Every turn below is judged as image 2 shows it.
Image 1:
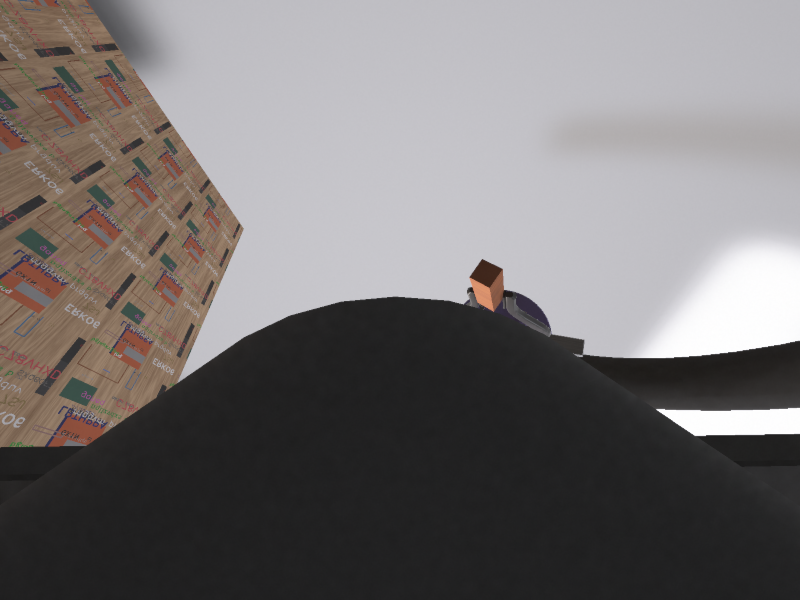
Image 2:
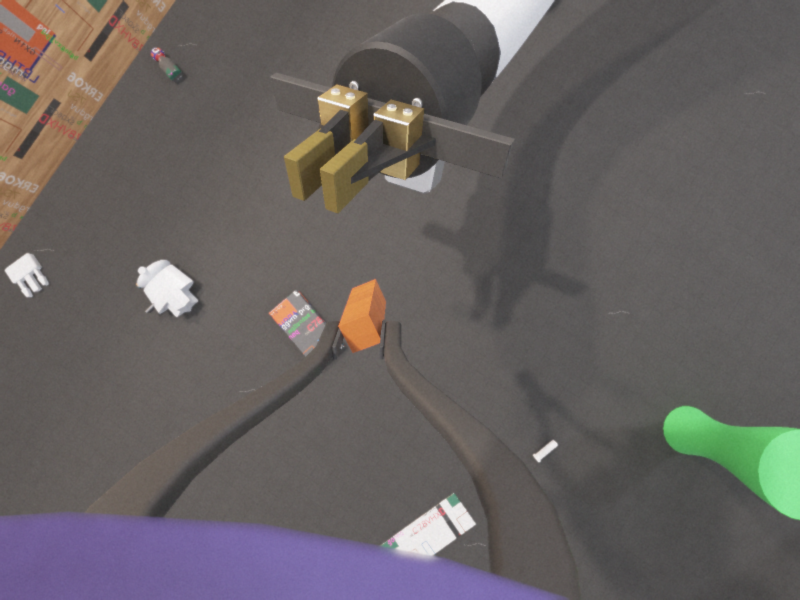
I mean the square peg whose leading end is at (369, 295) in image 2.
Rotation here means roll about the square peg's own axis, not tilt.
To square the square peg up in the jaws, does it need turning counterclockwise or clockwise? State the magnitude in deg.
Clockwise, 23 degrees
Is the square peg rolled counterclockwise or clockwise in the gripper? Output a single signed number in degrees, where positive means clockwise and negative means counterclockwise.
-23
